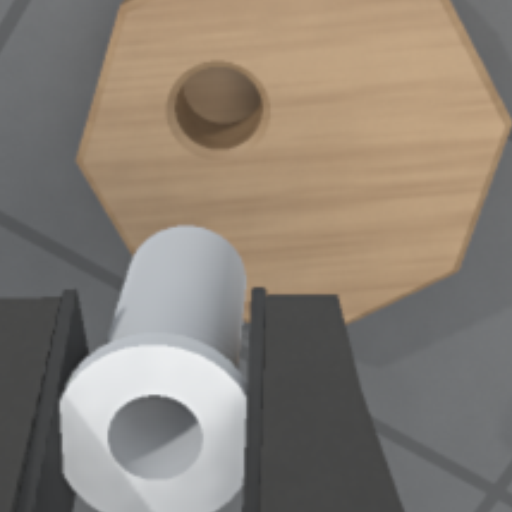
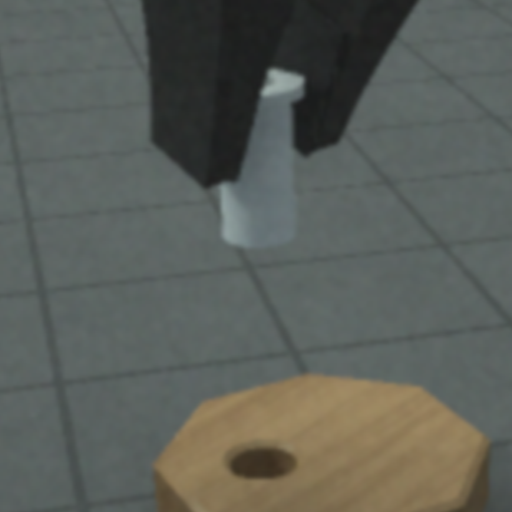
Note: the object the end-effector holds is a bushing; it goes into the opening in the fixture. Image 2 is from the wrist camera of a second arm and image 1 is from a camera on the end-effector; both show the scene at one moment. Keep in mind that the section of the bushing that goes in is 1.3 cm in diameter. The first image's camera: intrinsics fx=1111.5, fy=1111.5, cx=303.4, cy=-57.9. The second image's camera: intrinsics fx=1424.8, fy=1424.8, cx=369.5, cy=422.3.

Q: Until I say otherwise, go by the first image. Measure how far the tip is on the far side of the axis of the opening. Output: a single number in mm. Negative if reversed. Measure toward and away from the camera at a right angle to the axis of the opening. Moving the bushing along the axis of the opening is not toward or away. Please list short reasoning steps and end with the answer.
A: The first image: tip at x=187, y=280, opening at x=218, y=111
The second image: tip at x=259, y=234, opening at x=262, y=458
Let g be the gap along the axis, d the offset away from the first image's camera, and s the offset to the right in the first image
s ≈ 0.5 mm
In the first image it looks 18.7 mm out along the axis: 0.35 g + 0.94 d = 18.7
In the second image it looks 40.0 mm out along the axis: 0.87 g - 0.43 d + 0.25 s = 40.0
Solving: g = 47.0 mm, d = 2.4 mm
So: 2.4
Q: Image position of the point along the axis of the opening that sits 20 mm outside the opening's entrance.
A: x=207, y=162
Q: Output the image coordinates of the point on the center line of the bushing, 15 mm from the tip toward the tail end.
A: x=171, y=357
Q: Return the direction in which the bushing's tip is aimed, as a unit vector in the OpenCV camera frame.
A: [0.00, -0.19, 0.98]
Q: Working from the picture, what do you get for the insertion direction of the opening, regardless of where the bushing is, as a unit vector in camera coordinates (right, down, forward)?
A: [0.00, -0.19, 0.98]
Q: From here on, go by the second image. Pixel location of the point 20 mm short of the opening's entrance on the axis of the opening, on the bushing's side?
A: x=257, y=367
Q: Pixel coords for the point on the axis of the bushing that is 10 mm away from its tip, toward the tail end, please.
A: x=257, y=180
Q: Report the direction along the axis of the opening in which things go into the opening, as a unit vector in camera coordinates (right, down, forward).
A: [0.01, 0.88, 0.48]
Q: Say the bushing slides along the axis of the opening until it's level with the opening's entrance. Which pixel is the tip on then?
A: x=271, y=463
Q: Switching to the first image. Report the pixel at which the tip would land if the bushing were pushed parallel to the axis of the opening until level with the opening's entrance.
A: x=218, y=127
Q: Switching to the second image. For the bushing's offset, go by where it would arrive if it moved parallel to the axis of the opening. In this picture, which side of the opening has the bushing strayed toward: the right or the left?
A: It has strayed toward the right.
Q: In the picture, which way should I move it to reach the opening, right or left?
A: left
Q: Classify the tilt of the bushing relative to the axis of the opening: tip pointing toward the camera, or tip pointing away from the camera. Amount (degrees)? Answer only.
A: 0 degrees
